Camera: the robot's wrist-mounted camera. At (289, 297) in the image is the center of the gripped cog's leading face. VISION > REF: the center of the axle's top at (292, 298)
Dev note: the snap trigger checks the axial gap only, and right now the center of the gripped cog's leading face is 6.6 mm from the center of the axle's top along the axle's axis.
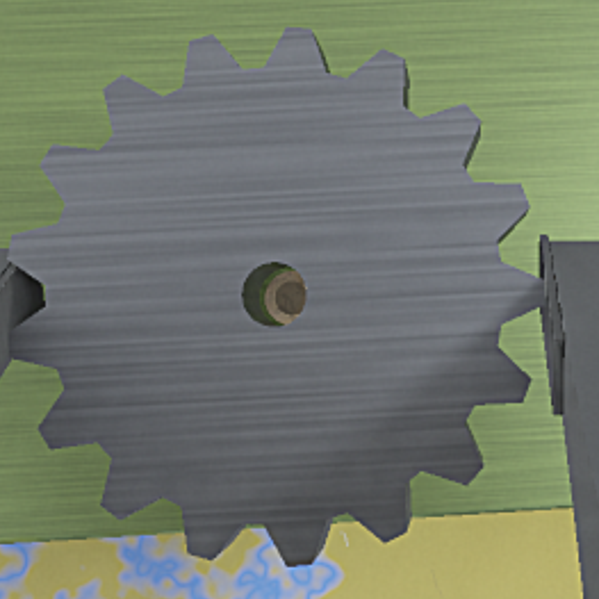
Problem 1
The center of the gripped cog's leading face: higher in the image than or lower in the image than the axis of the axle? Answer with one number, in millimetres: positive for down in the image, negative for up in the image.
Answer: 0.0
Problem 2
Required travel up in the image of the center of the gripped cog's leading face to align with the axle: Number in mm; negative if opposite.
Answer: 0.0
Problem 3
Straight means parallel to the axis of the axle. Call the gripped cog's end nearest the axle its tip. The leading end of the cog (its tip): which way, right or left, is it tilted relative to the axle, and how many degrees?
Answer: Right, 5°
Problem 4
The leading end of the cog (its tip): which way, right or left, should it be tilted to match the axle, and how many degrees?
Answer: Left, 5°
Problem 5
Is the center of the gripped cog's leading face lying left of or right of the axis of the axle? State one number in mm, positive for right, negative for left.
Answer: 0.1
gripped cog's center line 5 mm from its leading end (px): (281, 296)
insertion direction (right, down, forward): [-0.07, 0.03, 1.00]
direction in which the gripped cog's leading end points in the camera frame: [0.01, 0.05, 1.00]
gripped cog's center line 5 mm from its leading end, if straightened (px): (286, 296)
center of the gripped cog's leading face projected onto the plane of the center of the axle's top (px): (292, 298)
